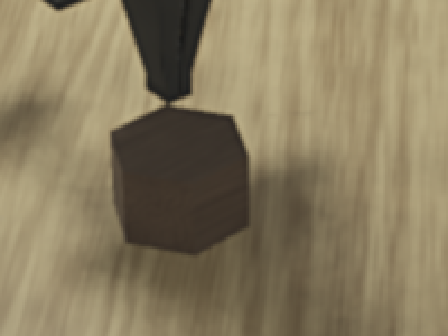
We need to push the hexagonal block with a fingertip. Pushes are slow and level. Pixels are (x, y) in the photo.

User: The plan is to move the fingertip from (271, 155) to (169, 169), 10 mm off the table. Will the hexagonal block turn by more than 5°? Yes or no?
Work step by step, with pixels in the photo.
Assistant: In the photo, it goes mostly left.
The center of mass is at (179, 178). Projected to the push's height, it's at (180, 194).
The push's line passes above the center of mass.
Pushing left, above the center of mass, turns it counterclockwise.
Answer: Yes
